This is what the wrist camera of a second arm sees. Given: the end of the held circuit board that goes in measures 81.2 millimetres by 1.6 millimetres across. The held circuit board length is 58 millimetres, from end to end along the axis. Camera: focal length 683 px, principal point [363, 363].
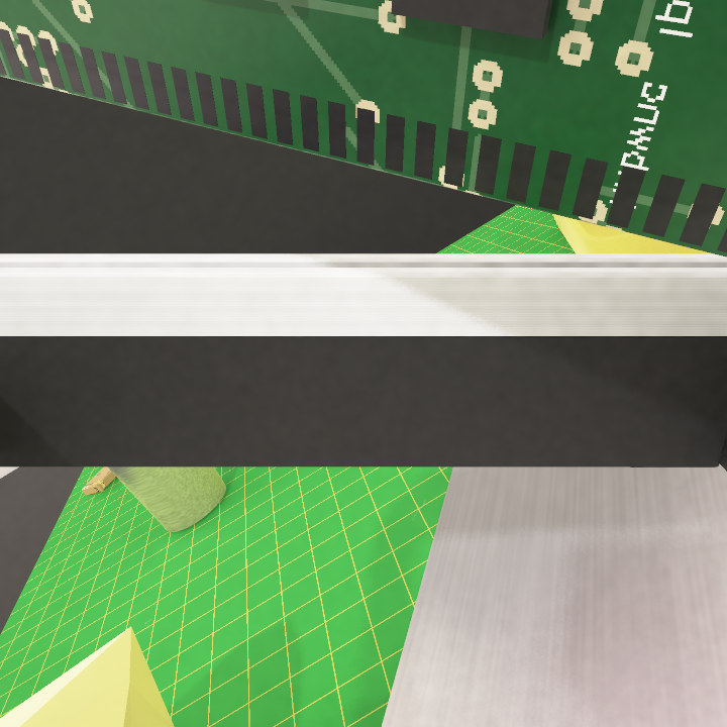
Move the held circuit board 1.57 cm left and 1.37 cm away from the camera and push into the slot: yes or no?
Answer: No. That move goes the wrong way. Tilt the held circuit board's back end 2° right and 18° away from the camera, pivoting on its leading end. Roll it 26° counterclockwise, as seen from its back end. Move the held circuit board 1.57 cm right and 1.37 cm away from the camera. Then guide it straight in.
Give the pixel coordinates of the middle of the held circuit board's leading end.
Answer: [157, 110]
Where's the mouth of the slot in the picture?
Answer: [350, 262]
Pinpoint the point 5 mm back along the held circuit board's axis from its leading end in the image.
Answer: [141, 40]
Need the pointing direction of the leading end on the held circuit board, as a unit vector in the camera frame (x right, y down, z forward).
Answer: [0.00, 0.70, 0.71]
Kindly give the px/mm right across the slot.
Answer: 9.4
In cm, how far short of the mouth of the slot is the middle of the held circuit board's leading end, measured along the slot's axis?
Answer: 1.70 cm
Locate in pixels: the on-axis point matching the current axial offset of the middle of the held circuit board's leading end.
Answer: [348, 89]
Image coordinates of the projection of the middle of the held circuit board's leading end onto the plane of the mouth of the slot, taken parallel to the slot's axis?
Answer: [184, 322]
